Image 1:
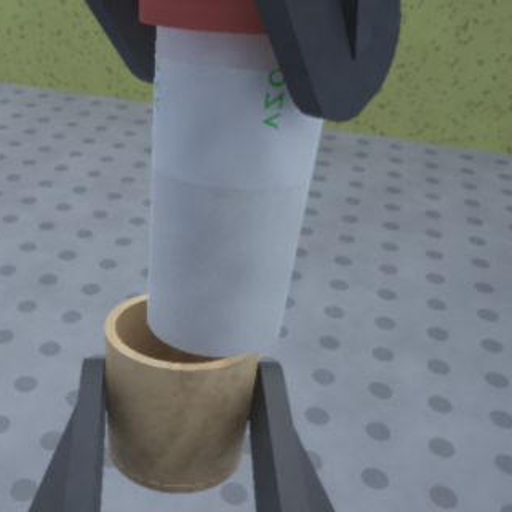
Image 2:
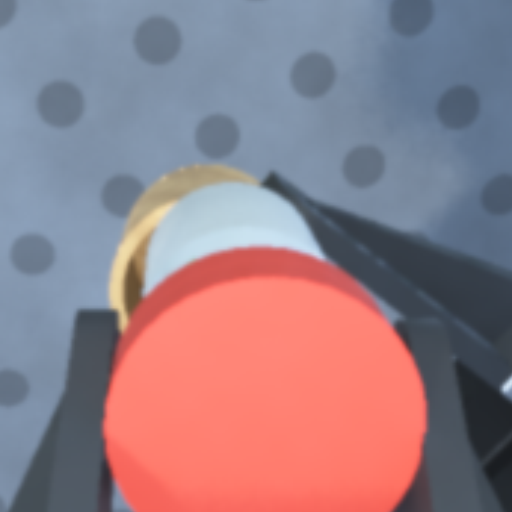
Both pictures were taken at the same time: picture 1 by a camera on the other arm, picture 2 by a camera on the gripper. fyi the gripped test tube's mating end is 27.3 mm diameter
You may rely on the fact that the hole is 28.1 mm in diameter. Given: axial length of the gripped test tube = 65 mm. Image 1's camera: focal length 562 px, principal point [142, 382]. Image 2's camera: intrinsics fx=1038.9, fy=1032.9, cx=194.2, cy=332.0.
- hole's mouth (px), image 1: [182, 326]
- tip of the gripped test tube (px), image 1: [212, 323]
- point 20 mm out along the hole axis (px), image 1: [189, 232]
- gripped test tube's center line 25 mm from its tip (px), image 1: [226, 204]
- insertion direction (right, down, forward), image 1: [-0.02, 0.82, 0.58]
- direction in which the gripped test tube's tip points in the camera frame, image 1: [-0.02, 0.80, 0.60]
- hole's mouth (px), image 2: [208, 293]
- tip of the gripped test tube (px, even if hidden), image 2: [231, 264]
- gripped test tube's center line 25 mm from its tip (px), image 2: [240, 311]
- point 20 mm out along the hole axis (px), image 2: [209, 331]
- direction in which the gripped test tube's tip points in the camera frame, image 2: [-0.02, -0.32, 0.95]
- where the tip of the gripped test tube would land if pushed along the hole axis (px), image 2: [230, 263]
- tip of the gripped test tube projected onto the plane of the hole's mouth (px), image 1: [212, 325]
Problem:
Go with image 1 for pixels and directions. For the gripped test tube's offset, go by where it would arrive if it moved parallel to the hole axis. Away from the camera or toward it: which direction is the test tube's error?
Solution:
Away from the camera.
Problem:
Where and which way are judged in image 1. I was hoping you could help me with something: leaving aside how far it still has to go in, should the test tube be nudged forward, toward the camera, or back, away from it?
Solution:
forward
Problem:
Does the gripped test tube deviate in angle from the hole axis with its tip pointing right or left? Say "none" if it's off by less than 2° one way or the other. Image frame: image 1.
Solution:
none
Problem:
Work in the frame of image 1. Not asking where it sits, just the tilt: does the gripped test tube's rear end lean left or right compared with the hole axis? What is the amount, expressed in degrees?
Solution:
right, 1°
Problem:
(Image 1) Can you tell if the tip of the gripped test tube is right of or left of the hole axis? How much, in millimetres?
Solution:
right, 6.1 mm
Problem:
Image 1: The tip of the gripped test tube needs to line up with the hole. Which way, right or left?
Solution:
left
